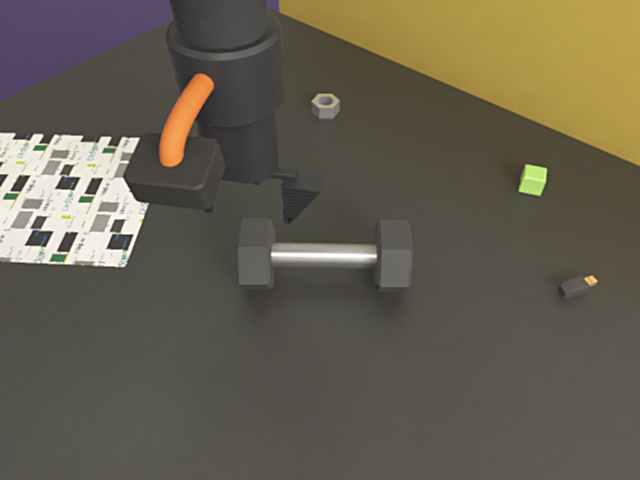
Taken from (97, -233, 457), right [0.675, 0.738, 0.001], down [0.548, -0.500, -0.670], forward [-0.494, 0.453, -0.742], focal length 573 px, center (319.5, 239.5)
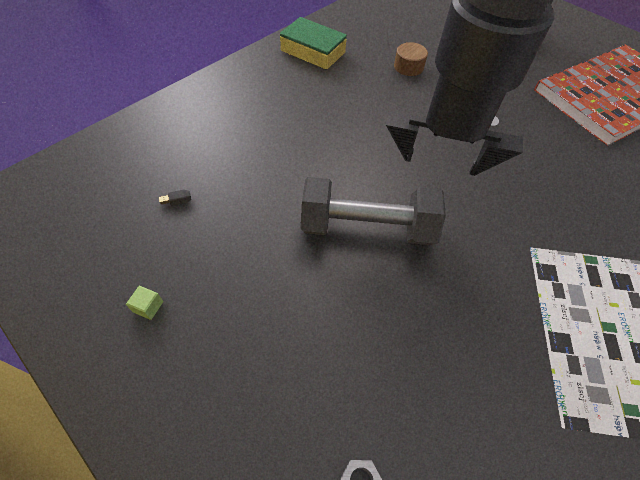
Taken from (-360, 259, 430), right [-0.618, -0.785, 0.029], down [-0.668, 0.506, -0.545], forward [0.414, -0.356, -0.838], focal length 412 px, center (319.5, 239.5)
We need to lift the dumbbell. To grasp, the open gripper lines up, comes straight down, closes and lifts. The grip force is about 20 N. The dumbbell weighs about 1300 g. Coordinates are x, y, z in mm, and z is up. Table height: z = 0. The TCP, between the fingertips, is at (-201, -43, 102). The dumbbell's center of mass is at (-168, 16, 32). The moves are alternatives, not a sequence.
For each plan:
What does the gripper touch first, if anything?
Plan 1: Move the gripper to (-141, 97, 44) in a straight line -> The dumbbell
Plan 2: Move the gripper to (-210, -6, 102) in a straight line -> Nothing
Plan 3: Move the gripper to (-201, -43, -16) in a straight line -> The dumbbell
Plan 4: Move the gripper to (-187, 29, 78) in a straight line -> Nothing
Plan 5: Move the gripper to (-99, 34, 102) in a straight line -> Nothing
